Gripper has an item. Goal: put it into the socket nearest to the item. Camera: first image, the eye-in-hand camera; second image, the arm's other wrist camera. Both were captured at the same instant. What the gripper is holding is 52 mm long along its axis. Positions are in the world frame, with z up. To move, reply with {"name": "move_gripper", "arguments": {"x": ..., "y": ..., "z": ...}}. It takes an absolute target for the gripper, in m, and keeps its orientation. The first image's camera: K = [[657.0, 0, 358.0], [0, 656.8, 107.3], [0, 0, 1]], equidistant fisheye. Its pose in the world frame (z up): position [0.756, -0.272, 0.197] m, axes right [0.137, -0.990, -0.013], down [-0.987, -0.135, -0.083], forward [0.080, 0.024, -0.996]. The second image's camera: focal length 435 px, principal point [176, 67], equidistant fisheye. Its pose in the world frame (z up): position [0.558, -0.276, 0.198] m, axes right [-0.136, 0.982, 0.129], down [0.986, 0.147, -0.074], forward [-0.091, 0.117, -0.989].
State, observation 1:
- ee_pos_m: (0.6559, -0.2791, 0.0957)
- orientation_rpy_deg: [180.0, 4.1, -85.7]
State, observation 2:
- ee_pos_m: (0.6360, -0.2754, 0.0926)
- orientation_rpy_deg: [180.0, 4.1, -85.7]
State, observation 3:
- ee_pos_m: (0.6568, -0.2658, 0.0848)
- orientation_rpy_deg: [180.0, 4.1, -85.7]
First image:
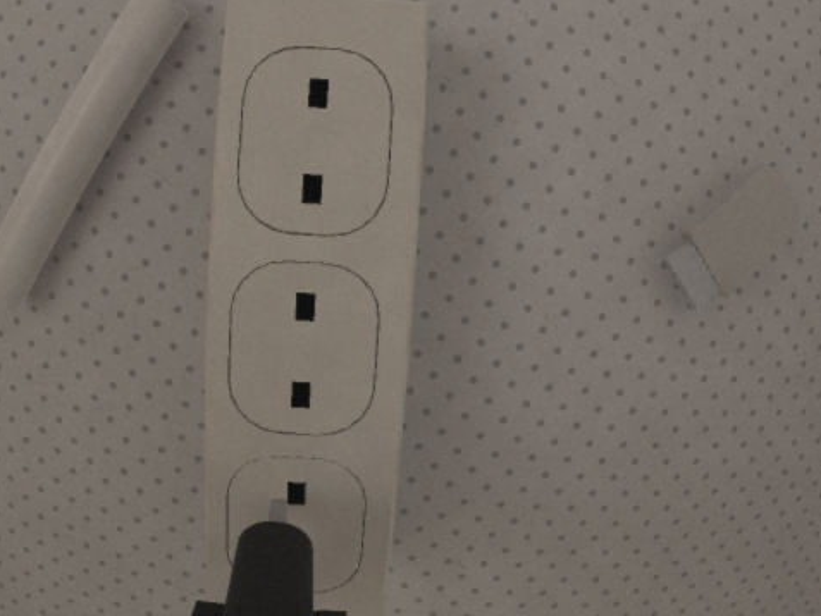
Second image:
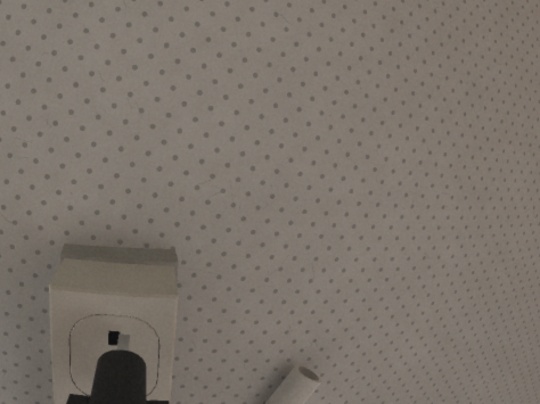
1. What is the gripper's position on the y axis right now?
-0.2658
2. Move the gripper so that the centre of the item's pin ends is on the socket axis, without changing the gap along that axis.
{"name": "move_gripper", "arguments": {"x": 0.6592, "y": -0.2696, "z": 0.0845}}
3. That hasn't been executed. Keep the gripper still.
{"name": "move_gripper", "arguments": {"x": 0.6568, "y": -0.2658, "z": 0.0848}}
